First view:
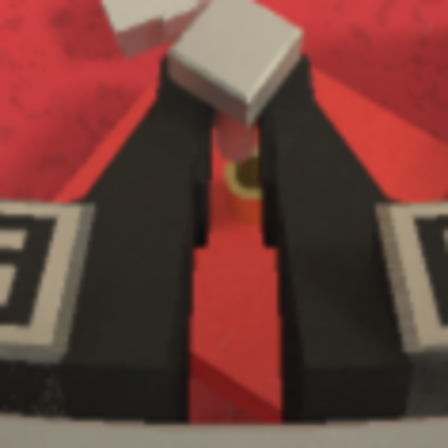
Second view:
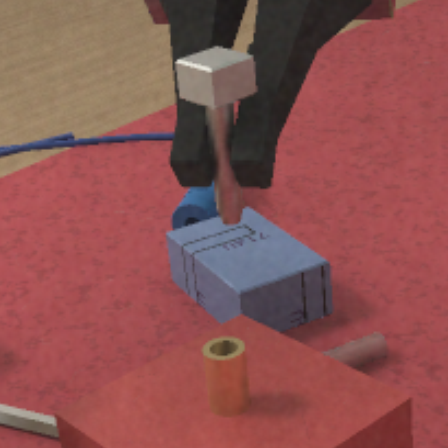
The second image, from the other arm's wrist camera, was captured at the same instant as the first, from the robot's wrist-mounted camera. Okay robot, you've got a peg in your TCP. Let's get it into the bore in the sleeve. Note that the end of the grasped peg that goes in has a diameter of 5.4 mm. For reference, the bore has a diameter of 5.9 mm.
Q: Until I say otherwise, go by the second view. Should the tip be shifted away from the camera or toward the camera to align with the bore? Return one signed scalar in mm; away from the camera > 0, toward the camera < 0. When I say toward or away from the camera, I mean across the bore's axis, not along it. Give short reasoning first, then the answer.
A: The second view: tip at (231, 221), bore at (223, 348)
The first view: tip at (235, 151), bore at (253, 172)
Let g be the gap along the axis, d the offset away from the second view's camera, and s the offset to the right in the second view
s ≈ 4.5 mm
In the second view it looks 24.9 mm out along the axis: 0.85 g + 0.52 d - 0.01 s = 24.9
In the first view it looks 2.8 mm out along the axis: 0.34 g - 0.88 d - 0.32 s = 2.8
Solving: g = 26.1 mm, d = 5.3 mm
So: -5.3
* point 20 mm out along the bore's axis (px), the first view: (255, 126)
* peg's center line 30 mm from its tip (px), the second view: (215, 73)
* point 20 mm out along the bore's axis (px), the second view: (213, 262)
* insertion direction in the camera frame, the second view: [0.08, 0.85, 0.52]
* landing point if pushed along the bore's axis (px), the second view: (243, 333)
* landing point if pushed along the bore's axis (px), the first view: (235, 209)
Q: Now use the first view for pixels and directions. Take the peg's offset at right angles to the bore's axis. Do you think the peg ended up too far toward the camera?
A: Yes
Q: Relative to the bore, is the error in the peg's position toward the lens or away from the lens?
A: Toward the lens
